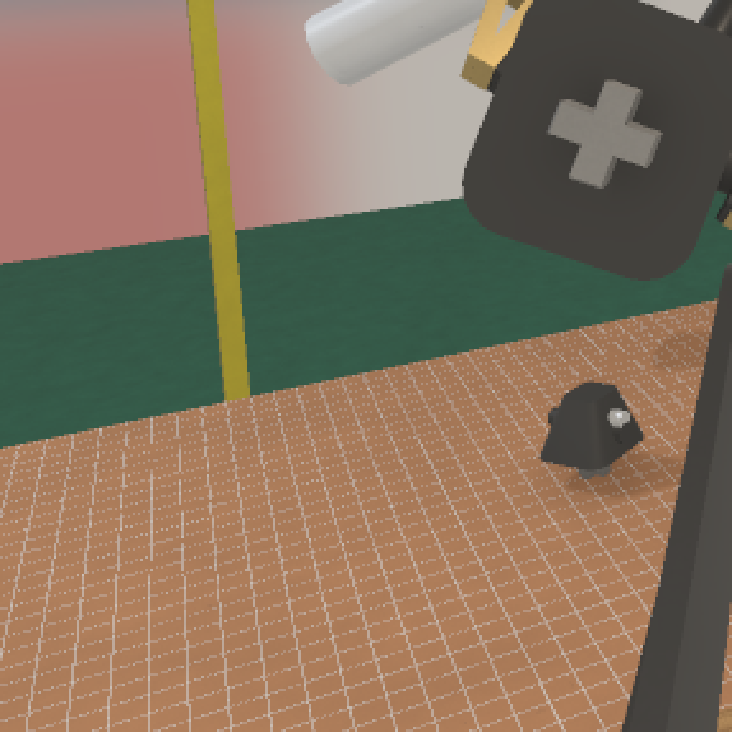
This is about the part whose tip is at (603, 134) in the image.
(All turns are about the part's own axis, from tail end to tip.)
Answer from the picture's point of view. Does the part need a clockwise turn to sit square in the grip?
Yes
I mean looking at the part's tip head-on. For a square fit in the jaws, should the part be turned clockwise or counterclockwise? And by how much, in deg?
Clockwise, 10°
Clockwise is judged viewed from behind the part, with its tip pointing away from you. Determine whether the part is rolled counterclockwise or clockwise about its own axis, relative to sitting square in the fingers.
Clockwise
